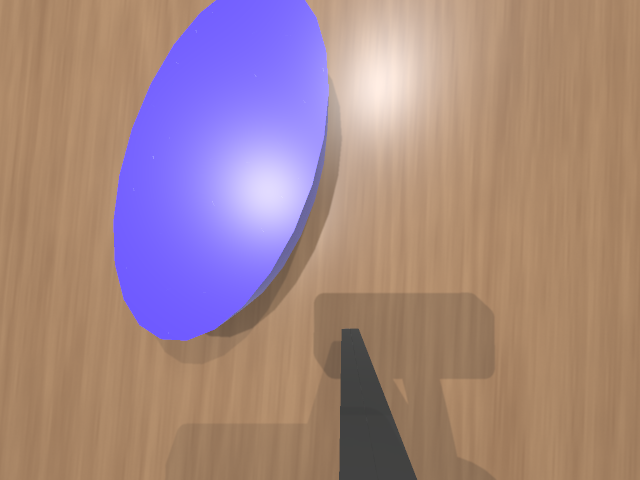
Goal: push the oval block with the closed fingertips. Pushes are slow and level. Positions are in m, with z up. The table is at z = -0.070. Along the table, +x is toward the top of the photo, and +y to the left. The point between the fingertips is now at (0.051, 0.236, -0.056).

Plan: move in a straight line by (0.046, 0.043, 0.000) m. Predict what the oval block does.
It slides, and turns clockwise by about 10° (seen from above).
